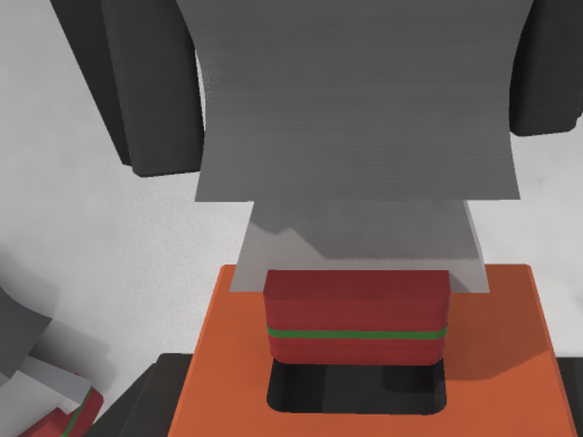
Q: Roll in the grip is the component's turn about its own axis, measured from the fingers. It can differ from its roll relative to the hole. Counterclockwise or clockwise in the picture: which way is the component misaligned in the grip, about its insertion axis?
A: clockwise
